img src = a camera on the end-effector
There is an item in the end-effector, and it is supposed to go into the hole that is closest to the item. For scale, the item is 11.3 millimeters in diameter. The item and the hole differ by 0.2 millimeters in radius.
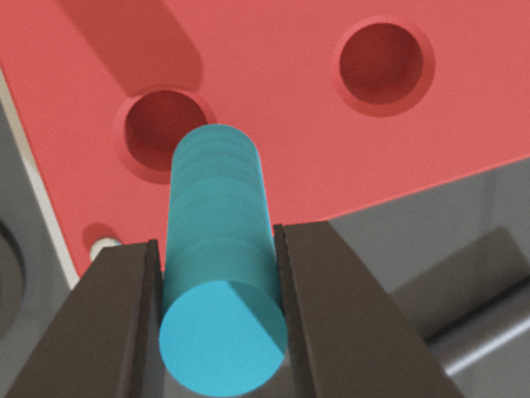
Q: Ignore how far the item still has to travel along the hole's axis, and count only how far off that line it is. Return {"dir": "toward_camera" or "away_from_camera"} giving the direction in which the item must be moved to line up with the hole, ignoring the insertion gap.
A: {"dir": "toward_camera"}
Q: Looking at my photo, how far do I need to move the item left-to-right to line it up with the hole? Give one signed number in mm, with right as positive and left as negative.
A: -7 mm
